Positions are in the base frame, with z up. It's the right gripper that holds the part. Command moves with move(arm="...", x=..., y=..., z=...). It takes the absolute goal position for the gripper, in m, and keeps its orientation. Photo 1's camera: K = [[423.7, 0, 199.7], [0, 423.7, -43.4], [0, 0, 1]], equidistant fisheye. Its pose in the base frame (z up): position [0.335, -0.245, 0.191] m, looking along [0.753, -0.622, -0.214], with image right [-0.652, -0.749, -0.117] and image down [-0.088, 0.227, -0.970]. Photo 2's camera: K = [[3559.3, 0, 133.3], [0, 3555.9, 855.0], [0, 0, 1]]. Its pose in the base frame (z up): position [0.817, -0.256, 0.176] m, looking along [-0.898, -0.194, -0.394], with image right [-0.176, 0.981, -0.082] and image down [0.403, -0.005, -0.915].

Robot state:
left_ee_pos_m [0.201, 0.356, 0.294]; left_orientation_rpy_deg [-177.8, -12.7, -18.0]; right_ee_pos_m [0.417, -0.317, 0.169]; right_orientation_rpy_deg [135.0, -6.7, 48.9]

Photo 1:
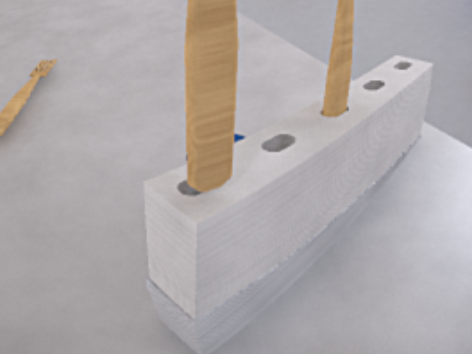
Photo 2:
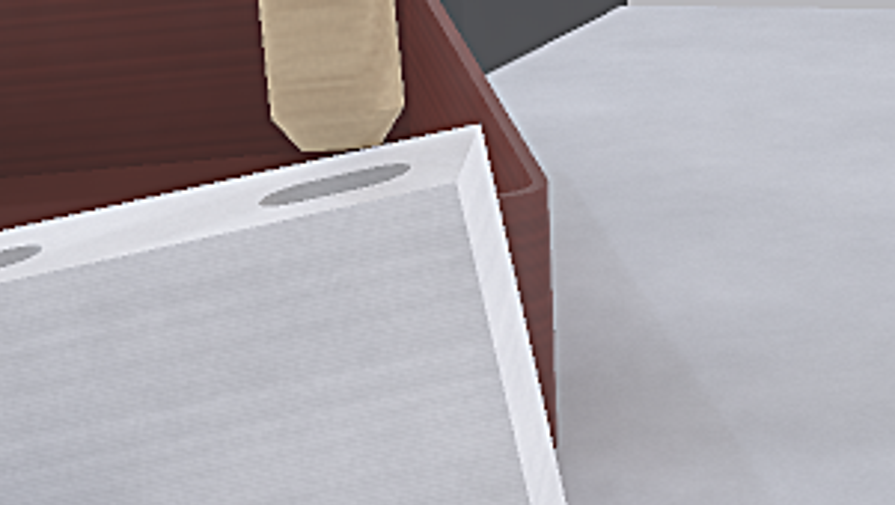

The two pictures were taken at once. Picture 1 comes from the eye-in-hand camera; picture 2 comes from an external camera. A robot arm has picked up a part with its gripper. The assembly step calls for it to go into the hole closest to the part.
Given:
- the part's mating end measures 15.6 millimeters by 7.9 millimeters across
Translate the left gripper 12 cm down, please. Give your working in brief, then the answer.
Now at [0.201, 0.356, 0.294]
Move by [0.000, 0.000, -0.120]
x: 0.201 + 0.000 = 0.201
y: 0.356 + 0.000 = 0.356
z: 0.294 - 0.120 = 0.174
So: move(arm="left", x=0.201, y=0.356, z=0.174)
